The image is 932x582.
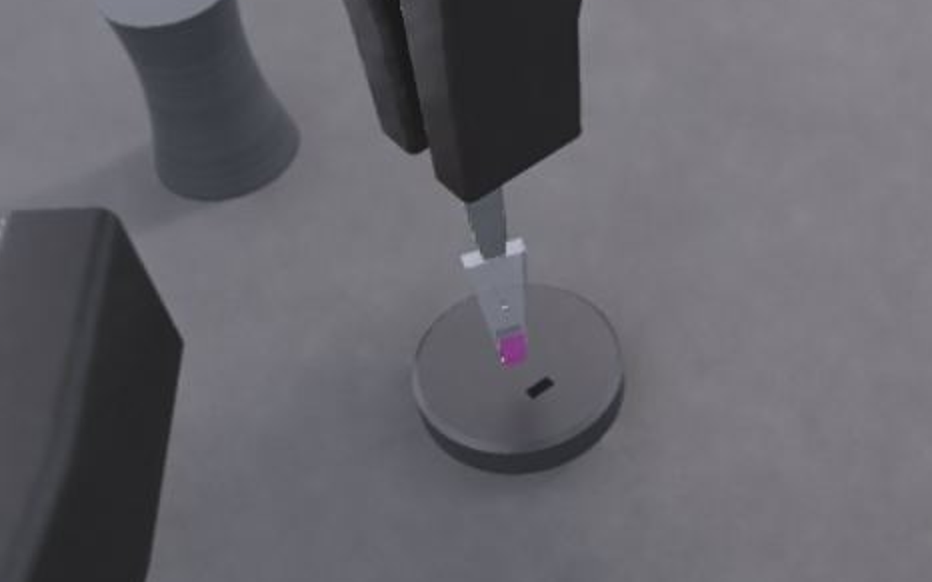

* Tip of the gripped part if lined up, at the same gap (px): x=536, y=366
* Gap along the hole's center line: 6 mm
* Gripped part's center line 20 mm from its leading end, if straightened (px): x=501, y=285
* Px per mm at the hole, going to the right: 5.8

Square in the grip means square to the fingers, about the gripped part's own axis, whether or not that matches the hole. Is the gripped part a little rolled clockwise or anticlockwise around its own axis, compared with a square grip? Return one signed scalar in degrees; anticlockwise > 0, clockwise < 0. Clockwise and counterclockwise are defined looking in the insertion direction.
-21.3
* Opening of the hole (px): x=539, y=387

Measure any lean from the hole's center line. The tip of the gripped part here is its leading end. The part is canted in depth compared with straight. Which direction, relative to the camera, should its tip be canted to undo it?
Away from the camera

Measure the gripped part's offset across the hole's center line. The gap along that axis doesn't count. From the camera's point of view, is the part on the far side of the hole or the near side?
The far side

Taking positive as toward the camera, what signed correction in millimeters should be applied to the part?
+2 mm

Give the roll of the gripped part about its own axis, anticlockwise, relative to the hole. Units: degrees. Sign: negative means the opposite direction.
-21.3

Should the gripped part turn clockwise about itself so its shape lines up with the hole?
No
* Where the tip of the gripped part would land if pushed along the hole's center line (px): x=519, y=382
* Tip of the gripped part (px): x=515, y=361
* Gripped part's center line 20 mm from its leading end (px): x=498, y=278
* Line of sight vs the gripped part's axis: 42.2°
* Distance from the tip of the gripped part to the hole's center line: 4 mm
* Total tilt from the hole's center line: 4.2°
